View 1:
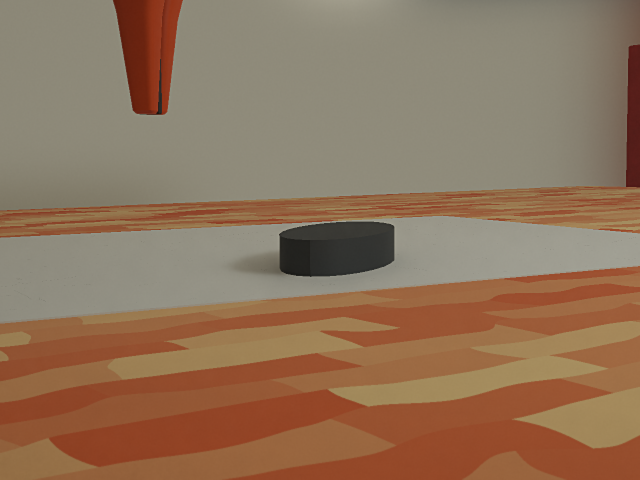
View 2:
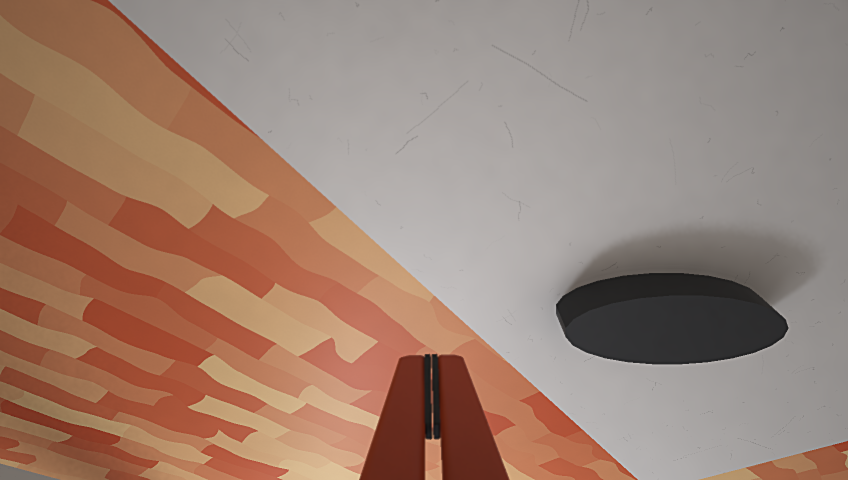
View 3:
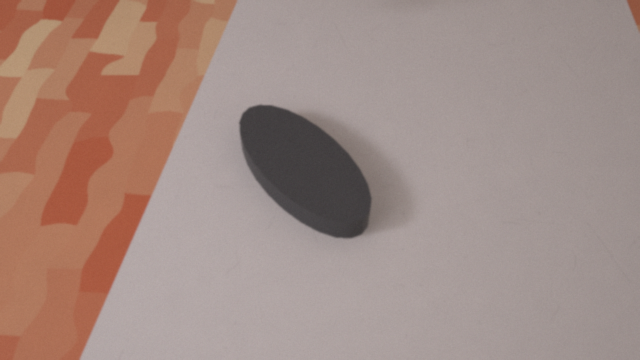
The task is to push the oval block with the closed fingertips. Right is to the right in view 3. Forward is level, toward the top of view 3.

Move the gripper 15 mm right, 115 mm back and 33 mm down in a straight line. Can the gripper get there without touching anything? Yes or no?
Yes
